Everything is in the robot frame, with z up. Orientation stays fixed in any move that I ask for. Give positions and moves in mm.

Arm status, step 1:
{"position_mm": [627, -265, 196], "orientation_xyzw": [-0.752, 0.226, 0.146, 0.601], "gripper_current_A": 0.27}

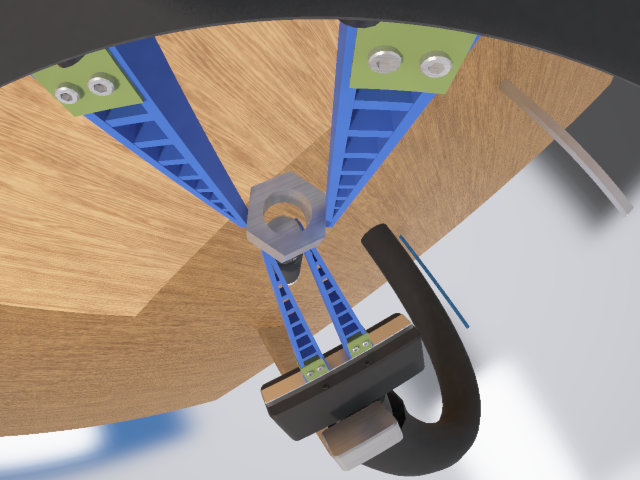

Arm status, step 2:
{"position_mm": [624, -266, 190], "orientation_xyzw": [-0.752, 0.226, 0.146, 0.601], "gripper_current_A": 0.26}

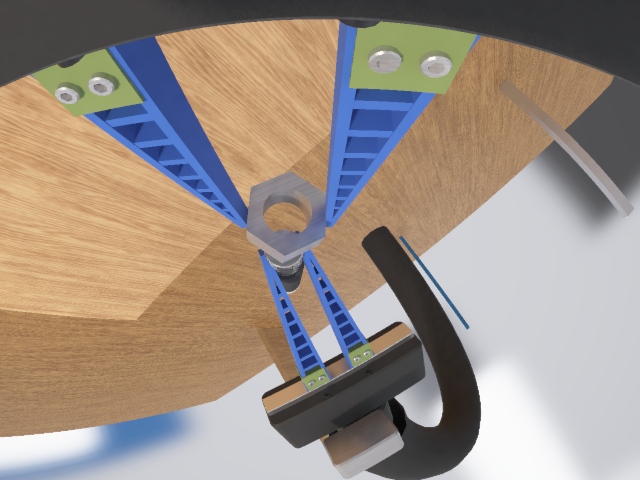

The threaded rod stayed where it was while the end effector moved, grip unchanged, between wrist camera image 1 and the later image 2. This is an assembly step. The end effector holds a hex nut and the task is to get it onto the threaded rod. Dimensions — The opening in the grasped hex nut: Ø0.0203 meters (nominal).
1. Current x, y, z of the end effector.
[624, -266, 190]
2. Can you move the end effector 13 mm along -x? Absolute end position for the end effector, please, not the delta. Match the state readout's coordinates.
[611, -266, 190]
